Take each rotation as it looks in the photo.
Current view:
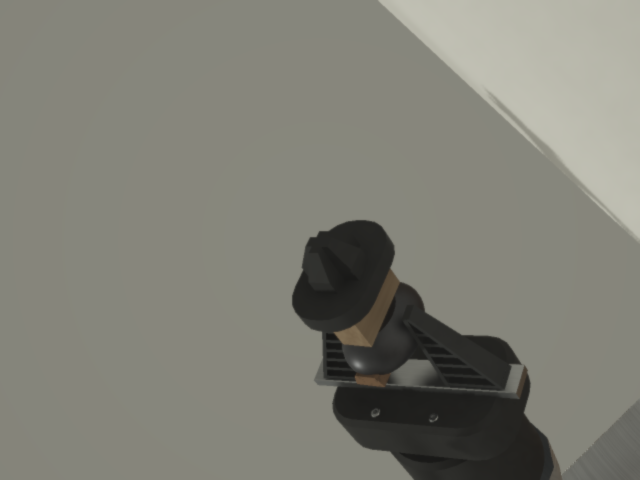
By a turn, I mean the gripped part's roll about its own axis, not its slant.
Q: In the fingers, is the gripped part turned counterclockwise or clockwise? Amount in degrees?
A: 3° clockwise
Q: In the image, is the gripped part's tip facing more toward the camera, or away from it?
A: Toward
